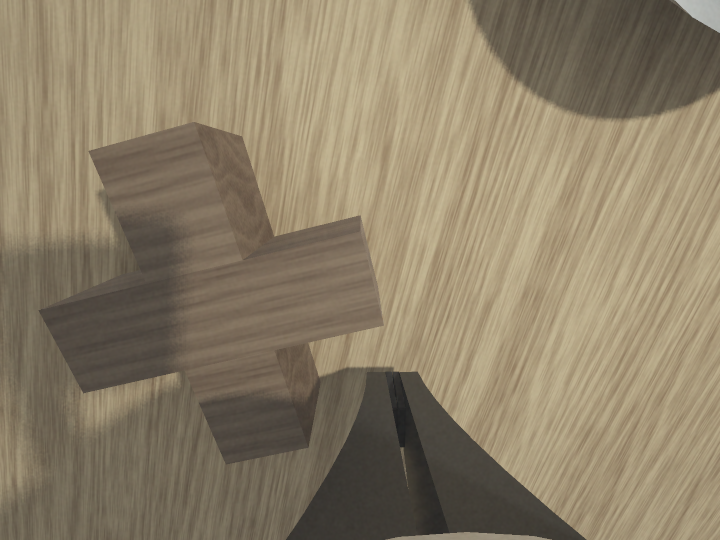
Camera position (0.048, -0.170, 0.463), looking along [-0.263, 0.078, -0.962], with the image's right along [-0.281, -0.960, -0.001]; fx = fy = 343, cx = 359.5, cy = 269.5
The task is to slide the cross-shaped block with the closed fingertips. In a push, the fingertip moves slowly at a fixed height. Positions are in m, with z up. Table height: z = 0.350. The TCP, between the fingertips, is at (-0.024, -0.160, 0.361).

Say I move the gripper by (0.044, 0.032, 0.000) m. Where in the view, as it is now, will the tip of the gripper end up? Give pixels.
(259, 299)

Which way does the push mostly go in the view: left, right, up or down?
left

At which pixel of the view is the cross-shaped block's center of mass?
(234, 296)

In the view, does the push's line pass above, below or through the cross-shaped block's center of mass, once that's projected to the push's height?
Through it

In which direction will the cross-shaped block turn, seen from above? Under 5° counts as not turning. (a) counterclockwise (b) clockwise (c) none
c
